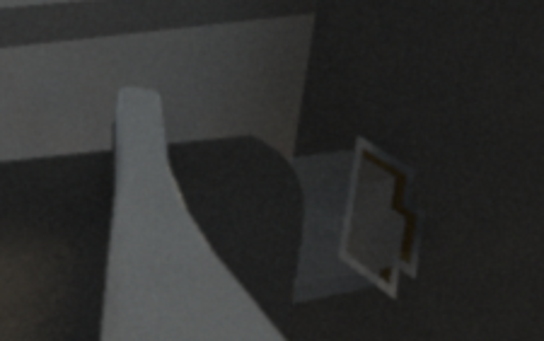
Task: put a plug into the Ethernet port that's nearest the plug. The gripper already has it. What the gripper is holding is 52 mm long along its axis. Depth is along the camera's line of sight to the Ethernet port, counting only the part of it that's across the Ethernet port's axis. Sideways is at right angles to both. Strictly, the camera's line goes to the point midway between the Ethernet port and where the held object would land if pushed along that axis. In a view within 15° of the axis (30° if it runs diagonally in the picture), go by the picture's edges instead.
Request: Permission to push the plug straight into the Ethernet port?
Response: Yes. It's lined up and straight, so push it straight in.
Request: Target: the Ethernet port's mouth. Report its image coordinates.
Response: x=375, y=214
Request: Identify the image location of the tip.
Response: x=366, y=215
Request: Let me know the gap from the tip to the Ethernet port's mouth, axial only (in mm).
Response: 1.4 mm
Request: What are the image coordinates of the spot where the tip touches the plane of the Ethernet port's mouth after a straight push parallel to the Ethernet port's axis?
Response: x=375, y=214
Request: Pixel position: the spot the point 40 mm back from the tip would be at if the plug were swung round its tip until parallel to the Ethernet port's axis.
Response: x=44, y=267
